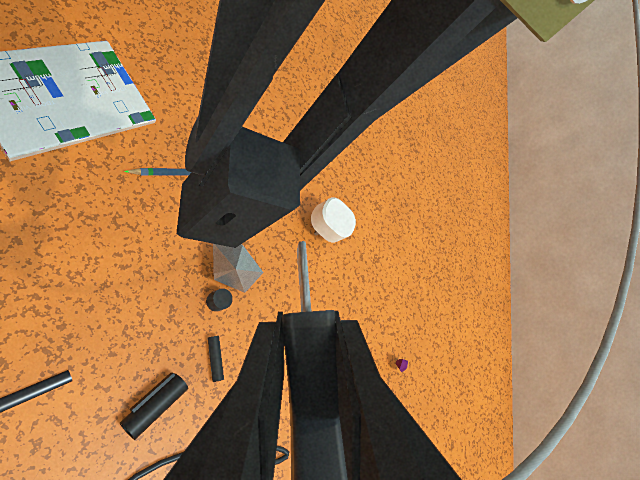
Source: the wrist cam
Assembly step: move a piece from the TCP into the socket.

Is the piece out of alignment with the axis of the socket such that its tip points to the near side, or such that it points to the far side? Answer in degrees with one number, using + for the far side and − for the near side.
-3
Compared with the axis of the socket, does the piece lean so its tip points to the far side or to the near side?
near side
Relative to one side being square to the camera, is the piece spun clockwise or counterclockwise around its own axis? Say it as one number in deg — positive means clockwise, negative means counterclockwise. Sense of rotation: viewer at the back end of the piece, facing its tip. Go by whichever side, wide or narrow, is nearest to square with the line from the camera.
6
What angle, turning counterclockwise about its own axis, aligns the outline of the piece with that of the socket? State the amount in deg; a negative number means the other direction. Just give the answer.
-30
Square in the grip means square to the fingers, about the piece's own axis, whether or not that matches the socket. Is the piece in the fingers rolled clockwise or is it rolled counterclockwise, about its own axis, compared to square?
clockwise
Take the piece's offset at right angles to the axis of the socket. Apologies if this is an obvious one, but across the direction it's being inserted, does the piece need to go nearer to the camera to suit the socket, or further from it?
further
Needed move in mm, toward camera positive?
-9.2 mm
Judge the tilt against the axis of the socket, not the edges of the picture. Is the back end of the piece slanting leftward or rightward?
It slants rightward.
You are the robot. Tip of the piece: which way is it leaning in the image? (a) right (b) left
b
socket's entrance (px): (225, 219)
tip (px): (301, 245)
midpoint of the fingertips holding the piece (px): (308, 341)
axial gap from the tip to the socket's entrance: 9.5 mm
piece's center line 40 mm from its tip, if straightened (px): (302, 455)
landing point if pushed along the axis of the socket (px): (300, 206)
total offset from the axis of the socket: 19.5 mm
